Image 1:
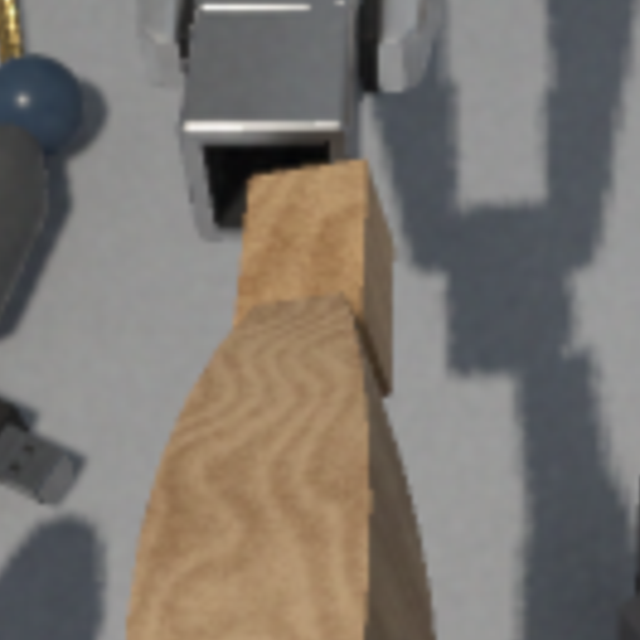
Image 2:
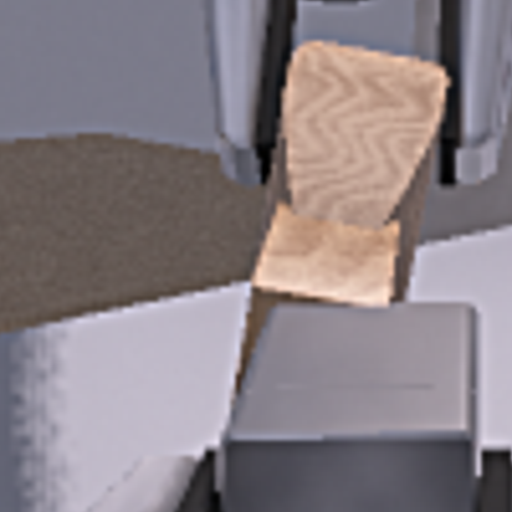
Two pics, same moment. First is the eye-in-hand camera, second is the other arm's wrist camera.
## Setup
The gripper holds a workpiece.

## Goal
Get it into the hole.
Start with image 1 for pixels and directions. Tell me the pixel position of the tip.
(323, 208)

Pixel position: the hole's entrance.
(270, 187)

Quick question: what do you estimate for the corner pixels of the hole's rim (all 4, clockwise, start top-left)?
(200, 143), (328, 141), (336, 228), (215, 229)

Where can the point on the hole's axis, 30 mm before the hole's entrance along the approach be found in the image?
(247, 455)

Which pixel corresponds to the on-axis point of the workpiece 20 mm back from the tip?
(313, 376)

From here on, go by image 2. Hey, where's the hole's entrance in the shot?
(374, 401)

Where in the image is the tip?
(308, 358)

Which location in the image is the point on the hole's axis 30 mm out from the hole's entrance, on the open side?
(393, 276)

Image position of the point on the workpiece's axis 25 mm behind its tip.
(335, 243)

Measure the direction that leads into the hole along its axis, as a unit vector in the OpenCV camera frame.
[0.03, 0.18, -0.98]

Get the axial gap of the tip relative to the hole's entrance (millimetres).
4.5

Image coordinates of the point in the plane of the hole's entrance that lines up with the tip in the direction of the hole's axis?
(302, 380)

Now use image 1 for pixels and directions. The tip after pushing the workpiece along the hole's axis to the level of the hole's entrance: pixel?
(325, 172)

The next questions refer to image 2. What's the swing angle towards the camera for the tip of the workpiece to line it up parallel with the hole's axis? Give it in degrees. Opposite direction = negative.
4

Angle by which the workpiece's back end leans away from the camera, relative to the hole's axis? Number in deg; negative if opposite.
-4

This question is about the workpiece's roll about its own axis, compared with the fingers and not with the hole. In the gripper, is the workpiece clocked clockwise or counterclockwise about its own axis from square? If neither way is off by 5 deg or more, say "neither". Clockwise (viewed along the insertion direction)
counterclockwise

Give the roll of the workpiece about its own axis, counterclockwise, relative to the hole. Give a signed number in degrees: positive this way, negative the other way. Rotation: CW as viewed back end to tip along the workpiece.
11

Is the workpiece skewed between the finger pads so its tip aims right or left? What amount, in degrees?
0 deg
